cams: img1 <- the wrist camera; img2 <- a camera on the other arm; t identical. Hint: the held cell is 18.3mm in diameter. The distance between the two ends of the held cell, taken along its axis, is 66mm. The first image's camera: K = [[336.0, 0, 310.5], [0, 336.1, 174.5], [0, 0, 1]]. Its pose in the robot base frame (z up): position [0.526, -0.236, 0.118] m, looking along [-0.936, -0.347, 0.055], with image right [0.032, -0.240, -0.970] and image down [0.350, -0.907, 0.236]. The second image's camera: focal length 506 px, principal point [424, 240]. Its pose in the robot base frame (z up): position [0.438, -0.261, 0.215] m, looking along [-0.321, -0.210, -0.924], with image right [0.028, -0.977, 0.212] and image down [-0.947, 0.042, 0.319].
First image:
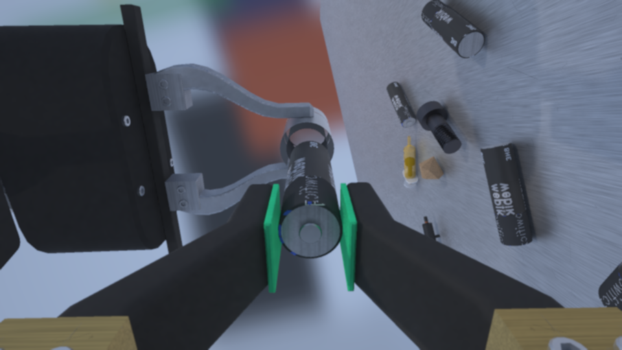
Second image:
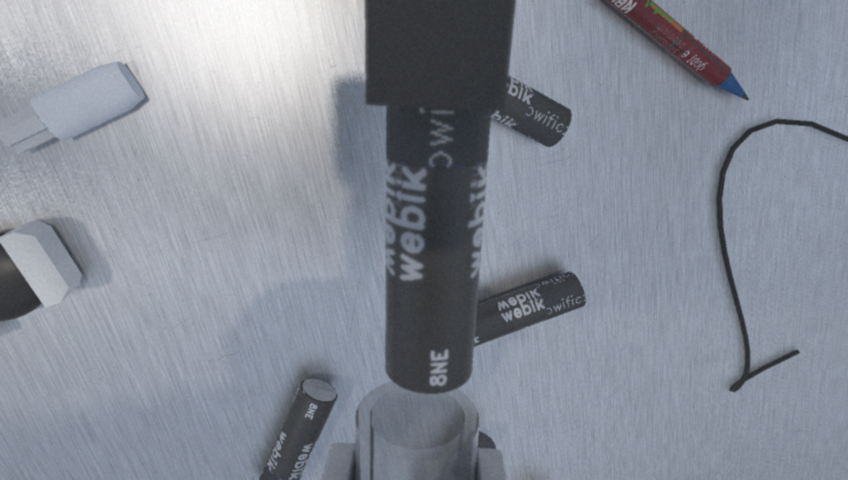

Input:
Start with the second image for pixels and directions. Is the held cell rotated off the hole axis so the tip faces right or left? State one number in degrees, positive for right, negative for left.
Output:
0
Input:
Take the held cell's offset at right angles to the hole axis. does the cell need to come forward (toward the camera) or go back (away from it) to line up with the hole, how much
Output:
forward, 1 mm
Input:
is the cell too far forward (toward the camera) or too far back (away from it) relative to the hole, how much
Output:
too far back, 1 mm
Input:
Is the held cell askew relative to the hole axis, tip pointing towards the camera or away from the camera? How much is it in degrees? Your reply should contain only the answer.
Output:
0°
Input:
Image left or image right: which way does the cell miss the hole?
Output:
Image right
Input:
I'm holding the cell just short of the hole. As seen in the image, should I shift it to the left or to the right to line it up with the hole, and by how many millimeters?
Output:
To the left, 2 mm
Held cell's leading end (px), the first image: [310, 159]
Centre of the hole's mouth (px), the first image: [307, 149]
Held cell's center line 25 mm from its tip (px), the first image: [310, 179]
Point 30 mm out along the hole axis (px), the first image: [307, 170]
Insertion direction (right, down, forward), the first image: [-0.01, -0.36, 0.93]
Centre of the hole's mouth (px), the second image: [417, 414]
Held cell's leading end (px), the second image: [428, 367]
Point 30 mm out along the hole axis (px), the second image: [422, 288]
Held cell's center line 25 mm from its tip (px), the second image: [432, 257]
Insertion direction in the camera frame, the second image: [-0.04, 0.94, 0.34]
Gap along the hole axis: 11 mm
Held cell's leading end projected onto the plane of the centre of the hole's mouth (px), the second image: [426, 411]
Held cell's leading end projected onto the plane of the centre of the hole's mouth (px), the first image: [309, 152]
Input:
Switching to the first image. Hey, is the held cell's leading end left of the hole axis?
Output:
No
